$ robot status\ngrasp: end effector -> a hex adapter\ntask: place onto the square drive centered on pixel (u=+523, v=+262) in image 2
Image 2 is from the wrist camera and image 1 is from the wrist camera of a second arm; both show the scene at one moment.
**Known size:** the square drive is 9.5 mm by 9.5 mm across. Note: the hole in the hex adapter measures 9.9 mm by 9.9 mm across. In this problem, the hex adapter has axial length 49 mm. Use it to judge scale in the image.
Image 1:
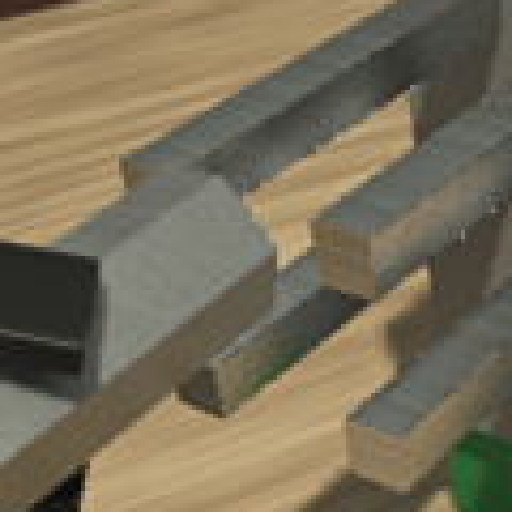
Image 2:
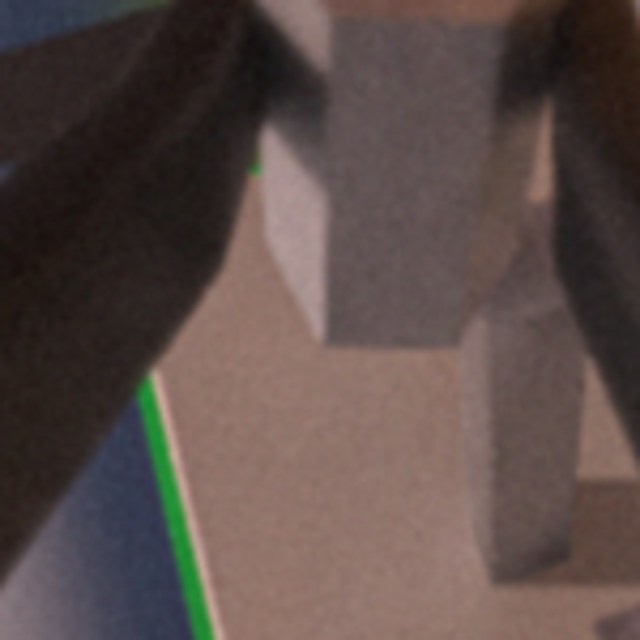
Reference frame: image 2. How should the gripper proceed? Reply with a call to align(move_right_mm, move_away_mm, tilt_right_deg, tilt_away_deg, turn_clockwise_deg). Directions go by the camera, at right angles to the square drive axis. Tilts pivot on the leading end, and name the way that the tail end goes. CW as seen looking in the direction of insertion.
align(10.4, 5.1, -4, 0, 11)
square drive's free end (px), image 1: (343,260)
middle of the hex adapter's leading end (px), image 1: (219,238)
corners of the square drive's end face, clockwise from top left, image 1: (308,217), (369,235), (379,303), (319,283)
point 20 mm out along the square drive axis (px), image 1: (232,342)
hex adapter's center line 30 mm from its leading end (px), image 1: (10,394)
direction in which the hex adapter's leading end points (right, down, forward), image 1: [0.58, -0.58, 0.57]
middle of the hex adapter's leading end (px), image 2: (392,242)
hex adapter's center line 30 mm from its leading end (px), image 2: (408,49)
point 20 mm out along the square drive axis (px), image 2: (525,157)
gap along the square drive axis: 17.0 mm
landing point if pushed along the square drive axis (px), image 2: (401,327)
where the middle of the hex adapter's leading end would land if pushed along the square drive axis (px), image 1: (318,172)
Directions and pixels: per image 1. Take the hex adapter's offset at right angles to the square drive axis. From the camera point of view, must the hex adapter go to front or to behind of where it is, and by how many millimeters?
To behind, 5.6 mm
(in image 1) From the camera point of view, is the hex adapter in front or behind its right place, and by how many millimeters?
In front, 5.6 mm
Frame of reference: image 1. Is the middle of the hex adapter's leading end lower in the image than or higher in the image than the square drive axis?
higher
